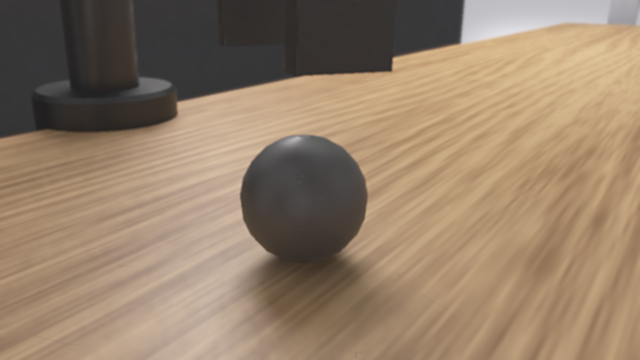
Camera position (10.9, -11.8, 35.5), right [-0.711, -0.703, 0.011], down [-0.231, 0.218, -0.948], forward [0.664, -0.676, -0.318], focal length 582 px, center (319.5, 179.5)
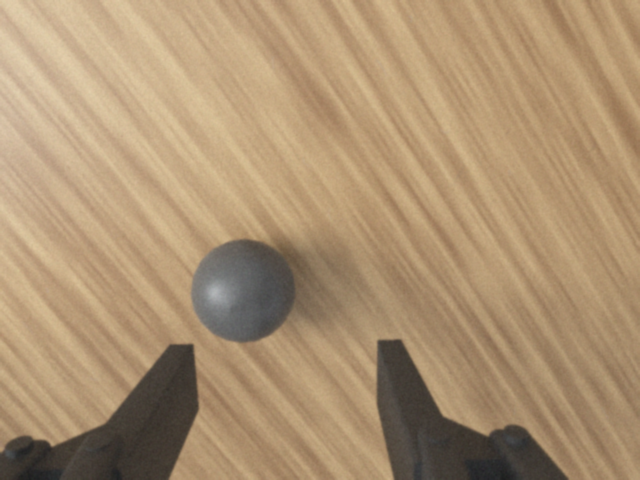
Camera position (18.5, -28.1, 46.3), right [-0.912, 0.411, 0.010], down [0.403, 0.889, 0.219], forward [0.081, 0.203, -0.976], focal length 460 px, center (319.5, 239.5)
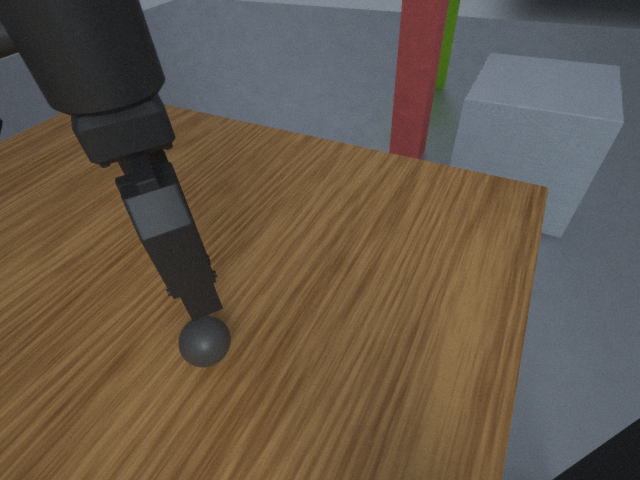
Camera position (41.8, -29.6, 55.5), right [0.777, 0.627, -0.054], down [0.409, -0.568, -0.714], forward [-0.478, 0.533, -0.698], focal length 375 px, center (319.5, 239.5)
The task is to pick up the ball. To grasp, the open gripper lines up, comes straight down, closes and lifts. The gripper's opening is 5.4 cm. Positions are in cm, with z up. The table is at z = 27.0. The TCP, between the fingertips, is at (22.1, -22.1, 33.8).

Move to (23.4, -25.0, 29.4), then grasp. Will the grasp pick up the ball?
Yes

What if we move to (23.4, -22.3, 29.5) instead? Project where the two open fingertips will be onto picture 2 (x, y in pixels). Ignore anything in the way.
(191, 331) and (329, 328)

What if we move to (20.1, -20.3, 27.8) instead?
(293, 324) and (418, 321)

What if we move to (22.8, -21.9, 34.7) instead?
(169, 411) and (361, 407)

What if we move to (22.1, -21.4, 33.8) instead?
(207, 397) and (385, 393)
